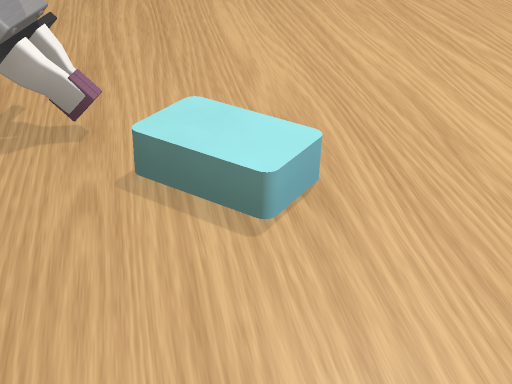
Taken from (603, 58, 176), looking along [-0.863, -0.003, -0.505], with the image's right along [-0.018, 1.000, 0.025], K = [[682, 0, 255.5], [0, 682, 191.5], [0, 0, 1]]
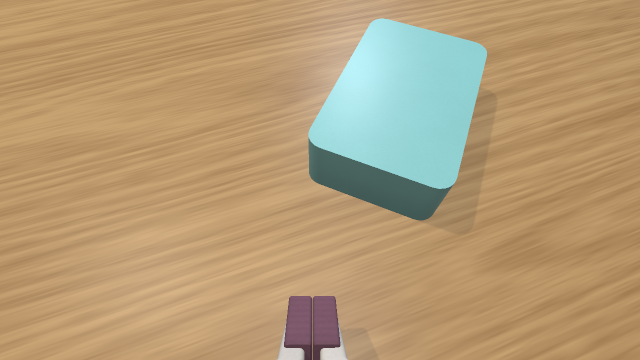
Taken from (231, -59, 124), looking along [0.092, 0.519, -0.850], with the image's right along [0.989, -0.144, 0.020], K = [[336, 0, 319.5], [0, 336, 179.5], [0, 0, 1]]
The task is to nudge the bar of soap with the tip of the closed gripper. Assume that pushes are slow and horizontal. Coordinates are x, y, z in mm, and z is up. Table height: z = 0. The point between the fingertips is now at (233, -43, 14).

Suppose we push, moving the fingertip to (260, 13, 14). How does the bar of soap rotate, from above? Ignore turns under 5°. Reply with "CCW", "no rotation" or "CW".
no rotation

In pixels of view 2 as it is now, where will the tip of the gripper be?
(361, 165)

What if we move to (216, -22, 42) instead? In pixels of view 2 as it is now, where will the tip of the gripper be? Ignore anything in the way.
(239, 235)

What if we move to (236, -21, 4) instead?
(313, 265)

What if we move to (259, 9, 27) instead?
(366, 154)
